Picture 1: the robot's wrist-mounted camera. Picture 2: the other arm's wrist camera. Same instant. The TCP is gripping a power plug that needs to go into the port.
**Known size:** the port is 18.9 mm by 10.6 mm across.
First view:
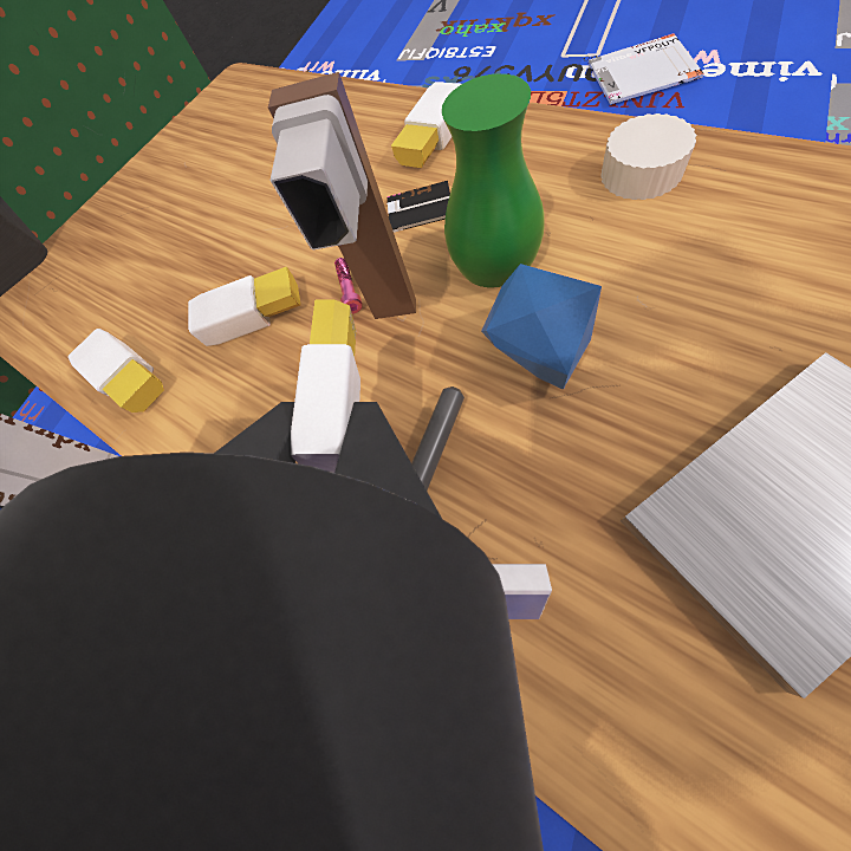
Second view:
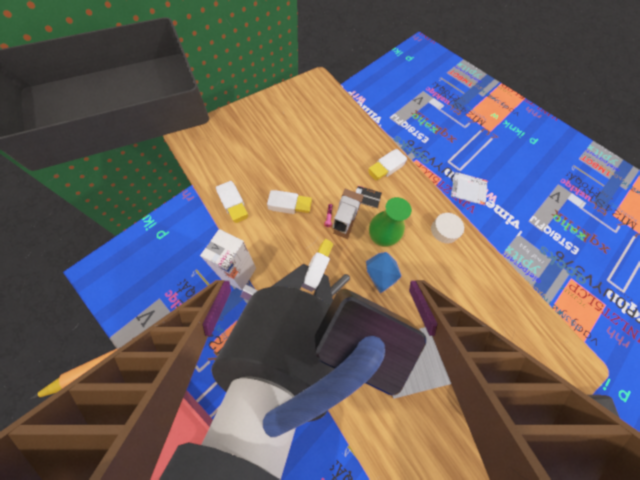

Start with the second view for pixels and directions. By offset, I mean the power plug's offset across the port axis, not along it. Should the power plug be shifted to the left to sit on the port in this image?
No
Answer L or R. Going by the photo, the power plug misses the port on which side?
L
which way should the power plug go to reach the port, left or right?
right
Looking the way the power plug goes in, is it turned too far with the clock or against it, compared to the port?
With it
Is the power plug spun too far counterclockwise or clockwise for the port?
Clockwise
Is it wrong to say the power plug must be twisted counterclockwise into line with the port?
No
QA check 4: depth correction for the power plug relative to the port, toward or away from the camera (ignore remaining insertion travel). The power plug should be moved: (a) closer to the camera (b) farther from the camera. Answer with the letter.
a
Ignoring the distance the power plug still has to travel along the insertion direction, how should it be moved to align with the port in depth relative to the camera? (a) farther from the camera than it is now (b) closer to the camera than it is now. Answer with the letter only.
b
